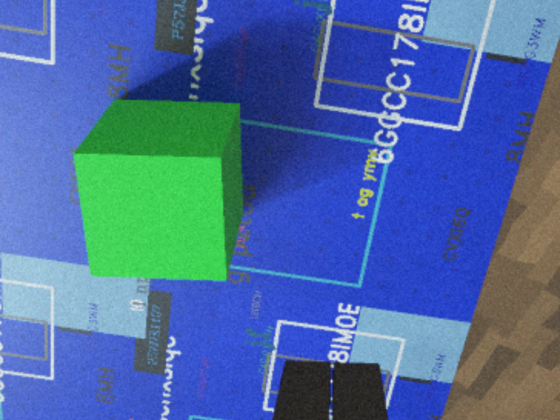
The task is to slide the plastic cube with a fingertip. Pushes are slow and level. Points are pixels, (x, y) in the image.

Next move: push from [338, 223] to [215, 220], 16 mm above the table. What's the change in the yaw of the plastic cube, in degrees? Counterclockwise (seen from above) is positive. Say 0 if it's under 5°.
-34
